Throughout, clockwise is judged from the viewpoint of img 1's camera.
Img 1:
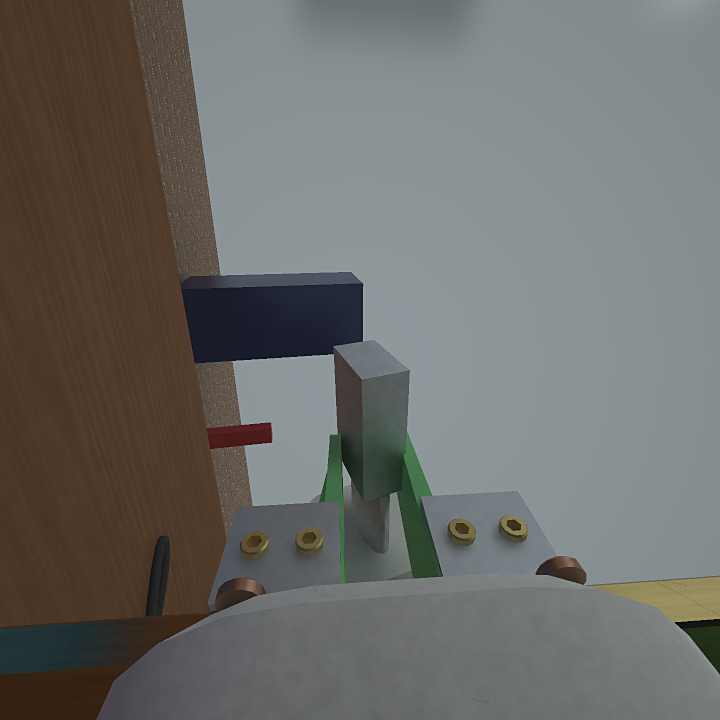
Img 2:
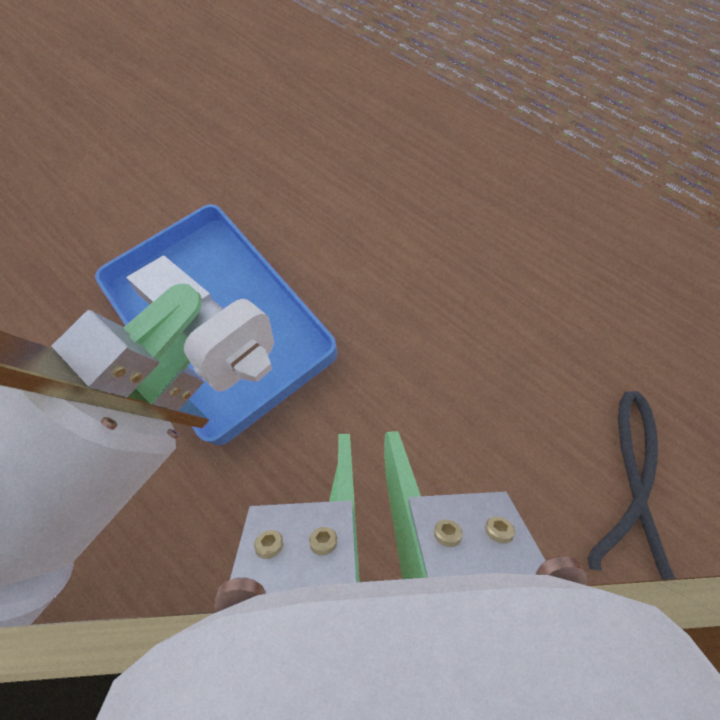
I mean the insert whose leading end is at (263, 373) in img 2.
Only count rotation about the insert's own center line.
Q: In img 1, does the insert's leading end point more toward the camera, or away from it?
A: away
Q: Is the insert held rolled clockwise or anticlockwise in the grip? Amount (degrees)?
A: 18 deg anticlockwise
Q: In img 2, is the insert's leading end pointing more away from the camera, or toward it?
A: toward
